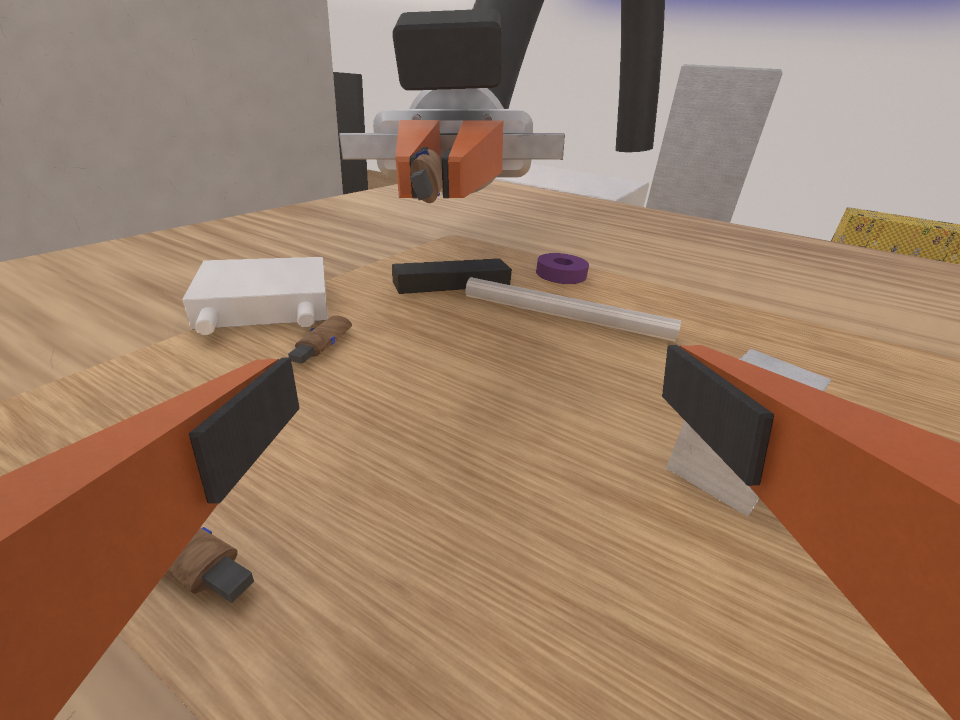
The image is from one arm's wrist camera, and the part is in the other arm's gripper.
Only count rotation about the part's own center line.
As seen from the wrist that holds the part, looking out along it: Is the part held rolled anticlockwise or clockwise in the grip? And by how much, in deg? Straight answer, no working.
Clockwise, 18 degrees
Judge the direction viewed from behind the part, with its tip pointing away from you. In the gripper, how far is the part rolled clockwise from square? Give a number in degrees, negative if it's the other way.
18
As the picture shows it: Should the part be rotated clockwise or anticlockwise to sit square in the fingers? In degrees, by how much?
Clockwise, 18 degrees
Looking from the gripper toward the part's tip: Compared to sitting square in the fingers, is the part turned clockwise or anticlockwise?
Clockwise
